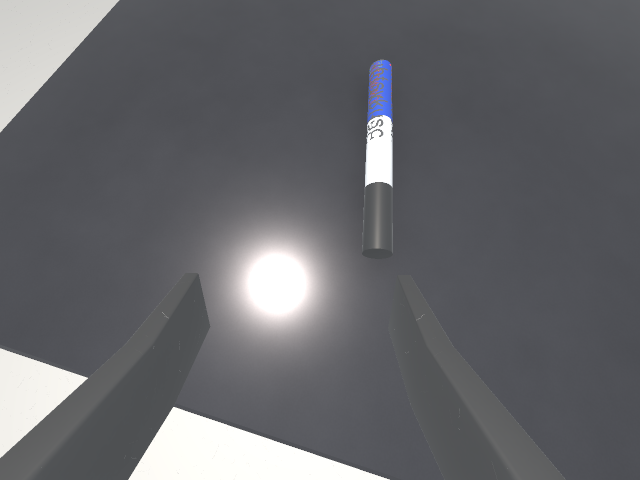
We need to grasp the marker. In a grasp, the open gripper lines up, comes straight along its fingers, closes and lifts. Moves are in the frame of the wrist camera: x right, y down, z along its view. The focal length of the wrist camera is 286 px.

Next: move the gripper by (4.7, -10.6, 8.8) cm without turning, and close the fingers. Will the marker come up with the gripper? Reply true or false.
true
